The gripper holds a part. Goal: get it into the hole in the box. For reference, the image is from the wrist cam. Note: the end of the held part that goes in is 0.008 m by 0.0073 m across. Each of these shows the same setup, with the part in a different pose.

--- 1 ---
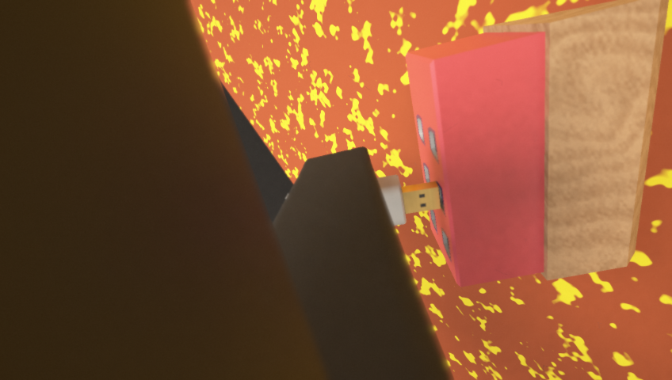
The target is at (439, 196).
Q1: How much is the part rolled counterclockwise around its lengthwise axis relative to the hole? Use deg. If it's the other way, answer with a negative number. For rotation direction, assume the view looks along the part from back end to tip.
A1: 0
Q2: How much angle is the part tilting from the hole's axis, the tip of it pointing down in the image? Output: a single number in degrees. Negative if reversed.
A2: 3
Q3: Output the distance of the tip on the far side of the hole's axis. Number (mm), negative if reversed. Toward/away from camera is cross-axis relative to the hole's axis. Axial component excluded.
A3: -0.7

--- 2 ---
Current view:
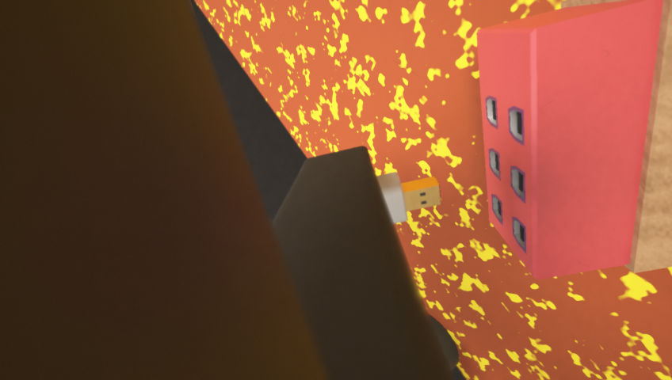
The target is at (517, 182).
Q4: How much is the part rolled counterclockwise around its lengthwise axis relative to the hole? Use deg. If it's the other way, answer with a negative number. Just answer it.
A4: -10
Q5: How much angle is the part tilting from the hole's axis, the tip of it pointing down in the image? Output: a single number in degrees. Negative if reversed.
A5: 0
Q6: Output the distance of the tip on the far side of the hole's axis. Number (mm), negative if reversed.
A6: 5.6

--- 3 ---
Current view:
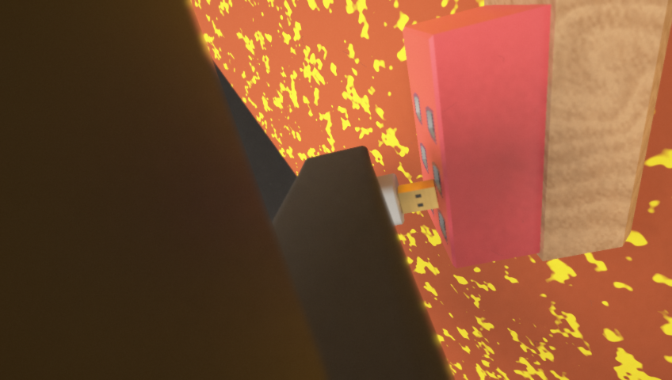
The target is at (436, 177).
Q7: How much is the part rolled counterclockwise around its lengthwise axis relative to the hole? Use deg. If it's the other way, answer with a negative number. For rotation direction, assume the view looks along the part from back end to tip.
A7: 0
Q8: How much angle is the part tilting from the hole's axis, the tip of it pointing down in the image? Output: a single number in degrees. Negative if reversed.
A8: 2
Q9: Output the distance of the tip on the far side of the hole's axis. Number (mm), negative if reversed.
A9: -2.1

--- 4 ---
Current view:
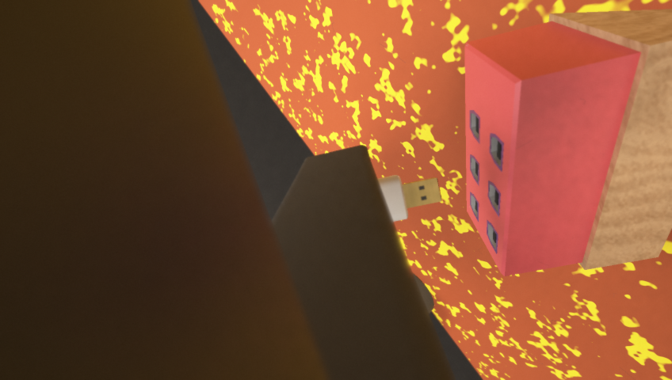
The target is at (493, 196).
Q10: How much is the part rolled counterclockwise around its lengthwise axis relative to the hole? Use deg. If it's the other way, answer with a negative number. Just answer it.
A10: 33
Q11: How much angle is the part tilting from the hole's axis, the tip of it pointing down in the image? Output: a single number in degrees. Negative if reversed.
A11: 0
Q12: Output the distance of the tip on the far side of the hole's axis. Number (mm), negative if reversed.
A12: -4.3

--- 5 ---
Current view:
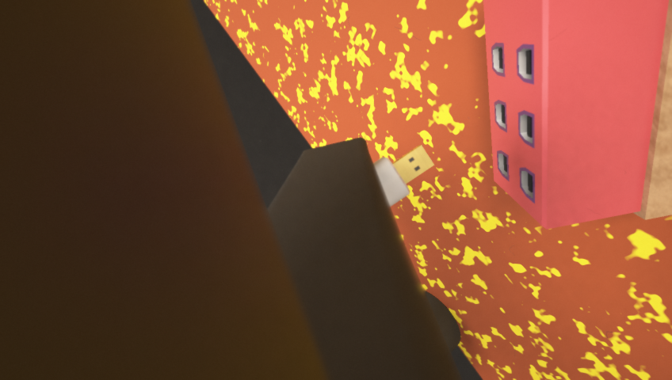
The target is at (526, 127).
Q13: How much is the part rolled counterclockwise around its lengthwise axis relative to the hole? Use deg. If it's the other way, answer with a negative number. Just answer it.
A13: 18
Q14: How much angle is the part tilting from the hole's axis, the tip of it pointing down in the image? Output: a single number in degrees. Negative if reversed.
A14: -22
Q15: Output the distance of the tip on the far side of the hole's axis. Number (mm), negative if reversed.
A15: 10.1

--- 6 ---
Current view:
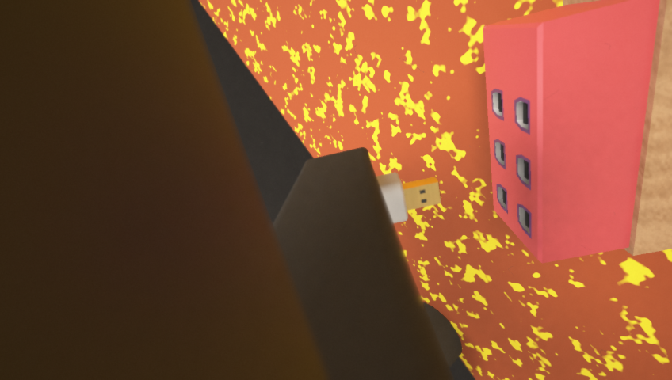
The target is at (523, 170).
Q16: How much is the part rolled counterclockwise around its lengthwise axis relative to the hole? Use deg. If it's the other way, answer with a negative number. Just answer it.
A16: 0
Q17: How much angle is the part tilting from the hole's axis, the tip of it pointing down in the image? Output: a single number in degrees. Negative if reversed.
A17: 0
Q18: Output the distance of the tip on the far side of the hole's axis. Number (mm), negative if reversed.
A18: 0.0

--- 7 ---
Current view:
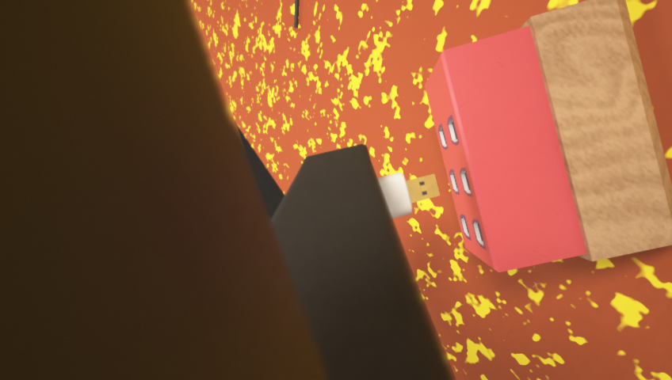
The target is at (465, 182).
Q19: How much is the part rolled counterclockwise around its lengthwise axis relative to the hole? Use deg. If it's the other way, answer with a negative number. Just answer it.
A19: 1
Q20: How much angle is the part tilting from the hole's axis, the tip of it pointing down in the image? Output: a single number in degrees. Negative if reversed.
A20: -1
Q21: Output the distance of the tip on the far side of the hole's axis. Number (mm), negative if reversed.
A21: -0.7
